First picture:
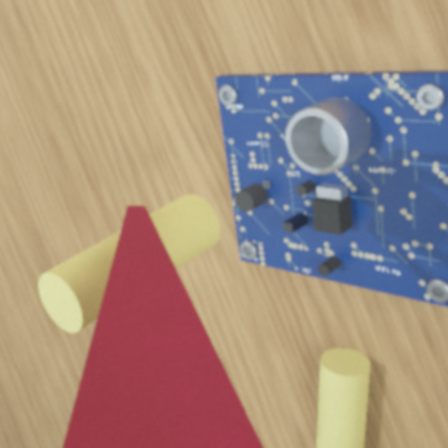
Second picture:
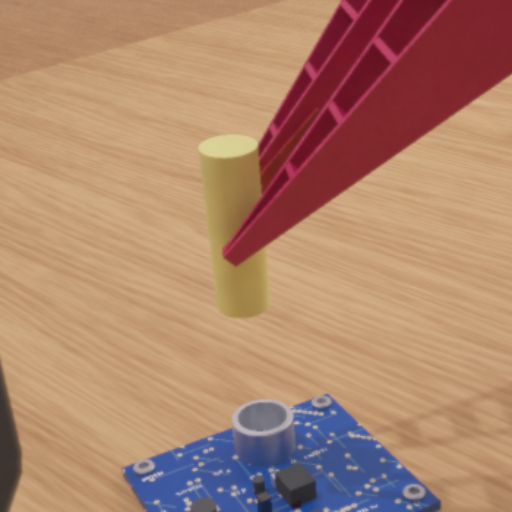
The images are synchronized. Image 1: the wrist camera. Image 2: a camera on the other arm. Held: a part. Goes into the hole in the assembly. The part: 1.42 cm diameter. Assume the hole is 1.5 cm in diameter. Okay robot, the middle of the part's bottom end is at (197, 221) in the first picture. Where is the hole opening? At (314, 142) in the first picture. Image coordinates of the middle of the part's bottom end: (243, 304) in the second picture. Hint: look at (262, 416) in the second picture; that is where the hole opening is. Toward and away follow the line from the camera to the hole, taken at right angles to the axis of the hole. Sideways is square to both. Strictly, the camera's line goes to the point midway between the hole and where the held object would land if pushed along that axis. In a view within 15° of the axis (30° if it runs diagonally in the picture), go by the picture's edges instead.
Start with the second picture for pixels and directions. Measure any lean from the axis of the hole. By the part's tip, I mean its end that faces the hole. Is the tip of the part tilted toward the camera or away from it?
away

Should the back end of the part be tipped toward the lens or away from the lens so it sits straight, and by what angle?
Away from the lens, 2°

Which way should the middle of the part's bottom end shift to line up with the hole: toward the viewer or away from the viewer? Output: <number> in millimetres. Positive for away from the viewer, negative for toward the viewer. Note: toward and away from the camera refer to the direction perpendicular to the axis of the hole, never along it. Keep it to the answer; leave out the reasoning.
8.3

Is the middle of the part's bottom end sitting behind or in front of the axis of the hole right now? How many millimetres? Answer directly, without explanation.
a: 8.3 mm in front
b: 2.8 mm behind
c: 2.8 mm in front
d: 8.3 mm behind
a

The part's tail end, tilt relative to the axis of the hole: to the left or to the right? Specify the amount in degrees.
0°

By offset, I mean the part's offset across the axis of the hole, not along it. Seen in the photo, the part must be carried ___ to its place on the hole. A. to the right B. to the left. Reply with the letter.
A

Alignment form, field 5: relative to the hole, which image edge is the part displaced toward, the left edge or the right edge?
Left edge
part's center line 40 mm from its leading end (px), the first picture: (75, 293)
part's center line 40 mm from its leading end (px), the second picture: (229, 163)
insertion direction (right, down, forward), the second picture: [0.04, 0.83, 0.56]
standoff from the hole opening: 43.5 mm
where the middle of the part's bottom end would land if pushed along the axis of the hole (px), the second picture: (256, 433)
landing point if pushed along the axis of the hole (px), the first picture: (299, 164)
